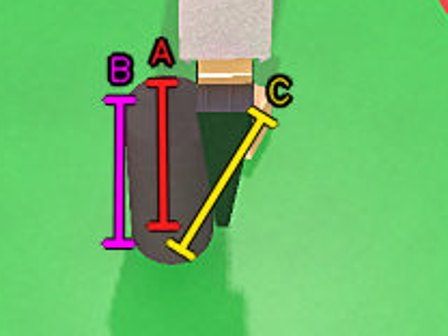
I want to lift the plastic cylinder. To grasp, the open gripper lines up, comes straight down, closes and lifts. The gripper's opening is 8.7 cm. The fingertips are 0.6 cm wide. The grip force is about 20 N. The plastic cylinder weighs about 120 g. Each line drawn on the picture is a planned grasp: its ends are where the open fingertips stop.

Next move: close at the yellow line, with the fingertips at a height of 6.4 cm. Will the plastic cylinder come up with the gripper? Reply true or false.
false
